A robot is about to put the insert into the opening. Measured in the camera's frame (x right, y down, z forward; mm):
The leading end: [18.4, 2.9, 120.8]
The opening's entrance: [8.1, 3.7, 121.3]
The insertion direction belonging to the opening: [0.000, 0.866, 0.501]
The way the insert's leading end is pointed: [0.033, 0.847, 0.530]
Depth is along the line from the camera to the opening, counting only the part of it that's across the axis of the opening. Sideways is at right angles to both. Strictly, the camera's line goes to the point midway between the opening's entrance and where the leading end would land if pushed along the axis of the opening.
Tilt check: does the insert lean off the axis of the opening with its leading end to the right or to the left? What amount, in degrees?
2 degrees right
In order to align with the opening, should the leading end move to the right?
No
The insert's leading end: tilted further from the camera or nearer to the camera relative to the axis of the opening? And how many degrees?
2 degrees further
